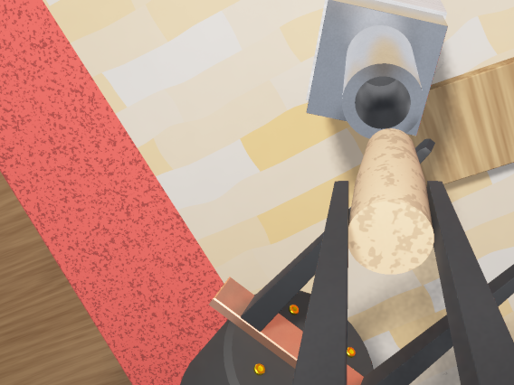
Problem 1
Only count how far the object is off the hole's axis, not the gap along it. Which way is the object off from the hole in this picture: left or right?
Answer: right
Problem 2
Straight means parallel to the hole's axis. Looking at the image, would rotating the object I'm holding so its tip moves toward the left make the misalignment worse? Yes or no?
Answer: No
